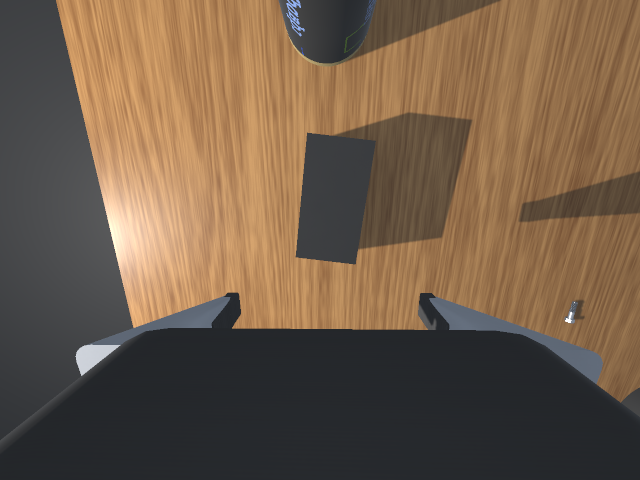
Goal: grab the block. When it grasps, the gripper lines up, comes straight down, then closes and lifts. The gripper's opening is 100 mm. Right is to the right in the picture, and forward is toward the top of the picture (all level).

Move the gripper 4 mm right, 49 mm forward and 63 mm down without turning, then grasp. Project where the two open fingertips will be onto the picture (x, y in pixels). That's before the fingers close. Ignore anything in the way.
(269, 205) and (398, 204)

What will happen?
It's held firmly, and lifts cleanly.
